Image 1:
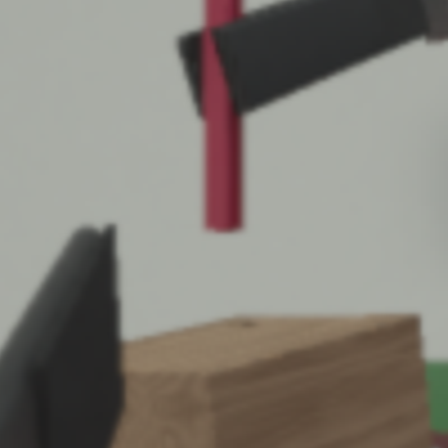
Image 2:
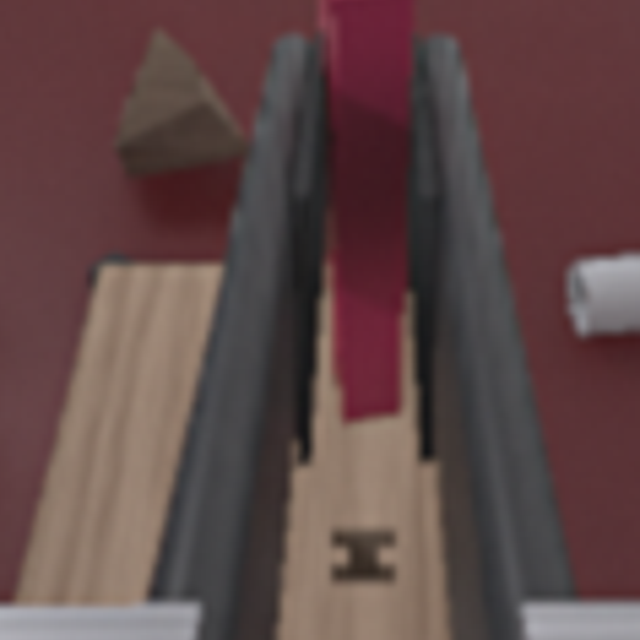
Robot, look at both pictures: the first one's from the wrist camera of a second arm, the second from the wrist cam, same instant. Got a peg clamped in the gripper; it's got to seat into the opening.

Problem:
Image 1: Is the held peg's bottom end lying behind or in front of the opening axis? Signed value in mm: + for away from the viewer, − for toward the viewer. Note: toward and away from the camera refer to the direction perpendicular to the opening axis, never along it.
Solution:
-2.7

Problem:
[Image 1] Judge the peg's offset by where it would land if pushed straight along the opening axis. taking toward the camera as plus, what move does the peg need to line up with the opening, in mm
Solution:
-2.7 mm

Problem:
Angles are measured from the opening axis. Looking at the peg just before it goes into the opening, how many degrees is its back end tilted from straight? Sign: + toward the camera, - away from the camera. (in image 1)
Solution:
-6.4°

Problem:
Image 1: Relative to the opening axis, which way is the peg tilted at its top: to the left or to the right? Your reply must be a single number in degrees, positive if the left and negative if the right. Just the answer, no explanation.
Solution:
-6.3

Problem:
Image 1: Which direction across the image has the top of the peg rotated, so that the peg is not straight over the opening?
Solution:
Right

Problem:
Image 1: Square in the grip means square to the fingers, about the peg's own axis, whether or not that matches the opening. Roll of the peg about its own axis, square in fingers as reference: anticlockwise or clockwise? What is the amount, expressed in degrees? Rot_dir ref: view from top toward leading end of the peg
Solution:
10.4° anticlockwise

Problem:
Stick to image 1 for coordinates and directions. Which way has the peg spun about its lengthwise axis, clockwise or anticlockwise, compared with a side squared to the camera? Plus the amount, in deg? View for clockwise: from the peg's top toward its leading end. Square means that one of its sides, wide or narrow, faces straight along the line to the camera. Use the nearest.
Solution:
Hard to tell from this view: somewhere between 91.0° clockwise and 20.0° clockwise. A closer look or another angle would help.

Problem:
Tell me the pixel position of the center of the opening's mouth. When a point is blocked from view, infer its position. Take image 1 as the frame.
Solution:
(248, 324)

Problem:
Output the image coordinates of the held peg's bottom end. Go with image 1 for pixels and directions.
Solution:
(223, 231)

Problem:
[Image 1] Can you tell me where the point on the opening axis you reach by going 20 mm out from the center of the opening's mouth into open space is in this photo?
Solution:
(239, 245)

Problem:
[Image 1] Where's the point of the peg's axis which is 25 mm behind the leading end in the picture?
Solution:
(223, 132)

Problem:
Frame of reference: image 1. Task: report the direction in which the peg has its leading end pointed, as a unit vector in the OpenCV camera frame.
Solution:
[0.01, 1.00, -0.07]

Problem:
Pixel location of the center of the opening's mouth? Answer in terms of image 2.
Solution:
(363, 555)

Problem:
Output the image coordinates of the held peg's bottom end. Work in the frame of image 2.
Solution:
(366, 394)

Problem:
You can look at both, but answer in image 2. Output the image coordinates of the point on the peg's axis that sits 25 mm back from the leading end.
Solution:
(366, 260)

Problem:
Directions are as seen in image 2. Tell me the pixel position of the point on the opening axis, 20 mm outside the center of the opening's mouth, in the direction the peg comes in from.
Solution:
(362, 447)

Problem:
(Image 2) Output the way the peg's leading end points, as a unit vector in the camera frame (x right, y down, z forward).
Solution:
[-0.01, 0.76, 0.65]

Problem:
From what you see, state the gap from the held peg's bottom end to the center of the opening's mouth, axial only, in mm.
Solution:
24.3

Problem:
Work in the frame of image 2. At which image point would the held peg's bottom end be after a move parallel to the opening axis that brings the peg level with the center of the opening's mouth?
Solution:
(367, 526)

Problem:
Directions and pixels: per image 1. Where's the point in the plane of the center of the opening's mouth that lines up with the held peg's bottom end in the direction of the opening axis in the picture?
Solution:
(234, 327)

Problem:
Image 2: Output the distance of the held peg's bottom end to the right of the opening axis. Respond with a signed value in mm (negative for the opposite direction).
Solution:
0.6
